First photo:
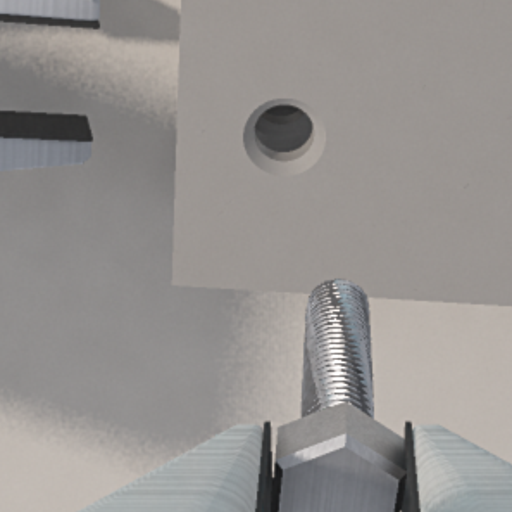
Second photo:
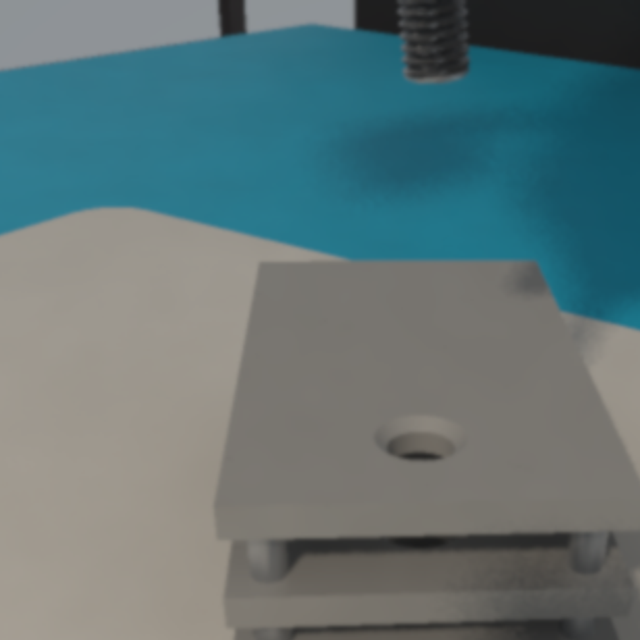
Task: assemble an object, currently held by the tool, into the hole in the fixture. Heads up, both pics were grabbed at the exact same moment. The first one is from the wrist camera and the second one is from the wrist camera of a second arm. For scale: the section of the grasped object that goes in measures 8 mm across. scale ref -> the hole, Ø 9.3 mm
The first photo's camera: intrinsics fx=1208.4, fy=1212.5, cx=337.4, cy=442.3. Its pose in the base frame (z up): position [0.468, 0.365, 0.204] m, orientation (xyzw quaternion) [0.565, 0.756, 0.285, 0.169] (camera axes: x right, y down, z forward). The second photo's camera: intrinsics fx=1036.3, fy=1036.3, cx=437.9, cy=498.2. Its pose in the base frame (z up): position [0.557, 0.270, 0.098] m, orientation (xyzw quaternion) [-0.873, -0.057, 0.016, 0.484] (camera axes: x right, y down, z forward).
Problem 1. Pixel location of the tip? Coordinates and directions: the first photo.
[337, 306]

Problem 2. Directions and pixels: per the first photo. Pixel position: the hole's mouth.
[284, 138]

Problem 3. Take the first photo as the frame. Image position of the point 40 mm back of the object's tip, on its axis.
[337, 485]

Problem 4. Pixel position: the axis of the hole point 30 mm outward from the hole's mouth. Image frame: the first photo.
[291, 233]

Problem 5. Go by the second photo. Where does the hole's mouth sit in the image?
[421, 437]

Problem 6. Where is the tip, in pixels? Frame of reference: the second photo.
[437, 74]

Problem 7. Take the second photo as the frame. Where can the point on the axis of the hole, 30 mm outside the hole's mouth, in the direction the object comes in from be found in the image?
[425, 217]

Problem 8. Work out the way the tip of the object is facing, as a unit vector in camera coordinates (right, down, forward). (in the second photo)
[0.07, 0.79, 0.60]

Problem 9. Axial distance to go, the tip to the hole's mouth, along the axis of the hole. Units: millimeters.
45.2 mm

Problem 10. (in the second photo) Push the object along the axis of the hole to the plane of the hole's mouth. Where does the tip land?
[428, 418]

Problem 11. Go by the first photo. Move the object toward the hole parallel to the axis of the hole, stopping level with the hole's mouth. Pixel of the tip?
[318, 149]

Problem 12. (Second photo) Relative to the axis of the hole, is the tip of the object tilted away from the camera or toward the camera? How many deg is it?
away, 5°

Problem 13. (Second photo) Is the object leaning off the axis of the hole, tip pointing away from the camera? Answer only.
yes

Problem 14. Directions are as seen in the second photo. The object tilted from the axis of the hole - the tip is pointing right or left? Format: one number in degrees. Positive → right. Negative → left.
6

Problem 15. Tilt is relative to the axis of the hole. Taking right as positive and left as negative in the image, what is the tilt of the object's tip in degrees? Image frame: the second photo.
6°

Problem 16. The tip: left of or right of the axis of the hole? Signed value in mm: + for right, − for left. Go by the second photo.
1.0

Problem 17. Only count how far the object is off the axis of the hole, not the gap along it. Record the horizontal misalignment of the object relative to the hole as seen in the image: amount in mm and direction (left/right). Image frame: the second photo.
1.0 mm right

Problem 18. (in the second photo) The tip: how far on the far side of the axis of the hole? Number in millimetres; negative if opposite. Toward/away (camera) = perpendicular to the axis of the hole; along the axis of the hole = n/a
5.4

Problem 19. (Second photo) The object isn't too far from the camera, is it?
Yes, it is.

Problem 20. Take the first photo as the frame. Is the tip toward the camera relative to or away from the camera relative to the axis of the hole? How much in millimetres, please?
away, 2.4 mm
